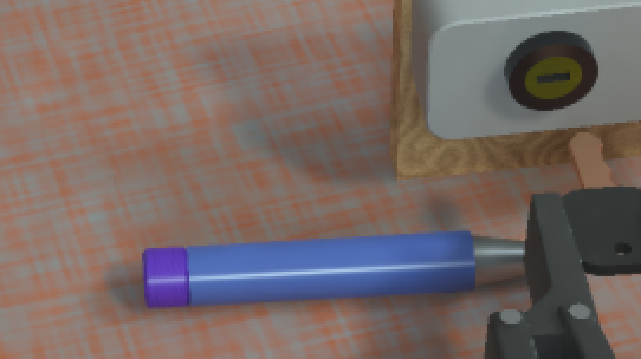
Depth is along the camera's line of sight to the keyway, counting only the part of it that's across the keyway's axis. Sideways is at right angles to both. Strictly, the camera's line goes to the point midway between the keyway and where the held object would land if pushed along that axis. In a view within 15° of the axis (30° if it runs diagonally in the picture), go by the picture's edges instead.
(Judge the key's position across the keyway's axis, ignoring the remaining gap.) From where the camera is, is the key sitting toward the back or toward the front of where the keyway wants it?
back
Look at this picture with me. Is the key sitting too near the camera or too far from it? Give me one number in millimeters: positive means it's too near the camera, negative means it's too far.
-12.4 mm
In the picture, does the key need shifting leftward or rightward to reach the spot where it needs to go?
It needs shifting leftward.
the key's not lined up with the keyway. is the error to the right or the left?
to the right
